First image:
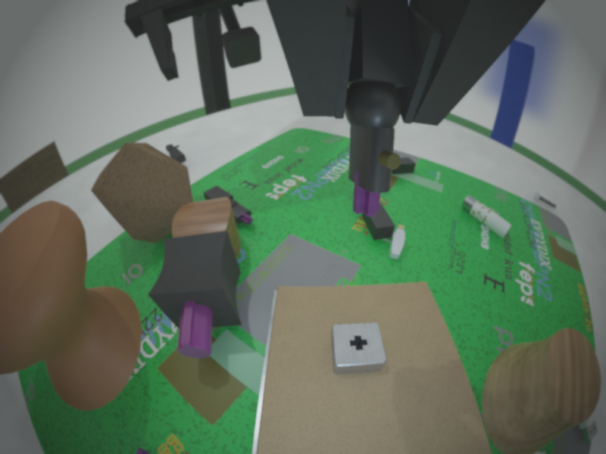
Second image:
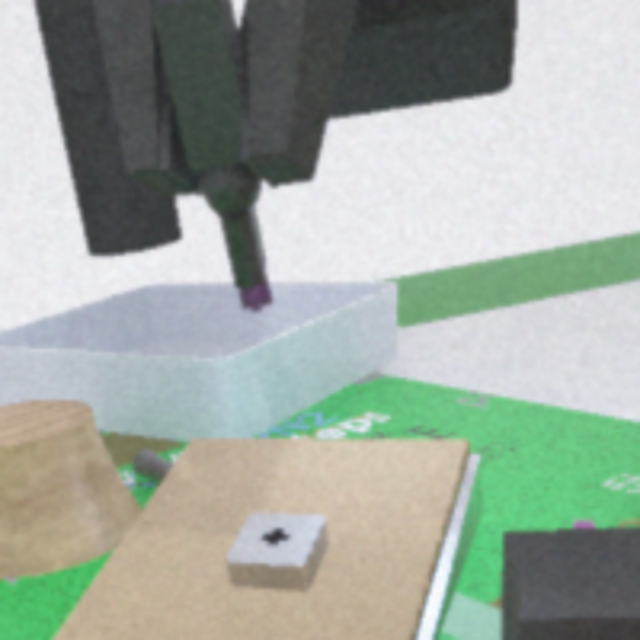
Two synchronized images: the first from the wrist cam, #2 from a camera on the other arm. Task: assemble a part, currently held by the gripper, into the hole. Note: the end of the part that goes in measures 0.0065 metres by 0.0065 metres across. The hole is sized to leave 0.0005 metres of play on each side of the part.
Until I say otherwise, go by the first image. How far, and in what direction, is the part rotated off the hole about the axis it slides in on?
13 degrees counterclockwise

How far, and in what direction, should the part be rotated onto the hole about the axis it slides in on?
13 degrees clockwise

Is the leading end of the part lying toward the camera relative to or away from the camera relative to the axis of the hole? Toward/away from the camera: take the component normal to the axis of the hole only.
Toward

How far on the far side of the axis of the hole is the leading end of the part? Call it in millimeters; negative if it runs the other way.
-1.9

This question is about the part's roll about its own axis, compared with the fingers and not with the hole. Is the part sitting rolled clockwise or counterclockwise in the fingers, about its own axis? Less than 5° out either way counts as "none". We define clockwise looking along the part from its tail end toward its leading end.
Counterclockwise

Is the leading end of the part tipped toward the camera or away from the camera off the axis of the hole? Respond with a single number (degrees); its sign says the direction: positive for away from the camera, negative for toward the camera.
-5

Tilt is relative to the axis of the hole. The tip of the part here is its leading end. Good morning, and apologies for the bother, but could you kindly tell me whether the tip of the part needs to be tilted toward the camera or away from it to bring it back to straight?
Away

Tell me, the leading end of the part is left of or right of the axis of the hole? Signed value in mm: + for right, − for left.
-5.5

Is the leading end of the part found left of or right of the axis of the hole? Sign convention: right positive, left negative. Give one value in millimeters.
-5.5
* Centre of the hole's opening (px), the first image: (358, 342)
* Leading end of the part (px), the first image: (365, 211)
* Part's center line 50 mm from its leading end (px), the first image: (370, 13)
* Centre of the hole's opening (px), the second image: (275, 537)
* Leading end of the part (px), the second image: (258, 305)
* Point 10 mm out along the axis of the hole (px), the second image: (269, 504)
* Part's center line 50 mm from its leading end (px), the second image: (201, 41)
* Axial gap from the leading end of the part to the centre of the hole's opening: 60.5 mm
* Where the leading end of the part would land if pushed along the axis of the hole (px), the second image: (297, 537)
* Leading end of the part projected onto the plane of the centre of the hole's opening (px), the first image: (344, 343)

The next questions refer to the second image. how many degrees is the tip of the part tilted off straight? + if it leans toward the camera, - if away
-5°
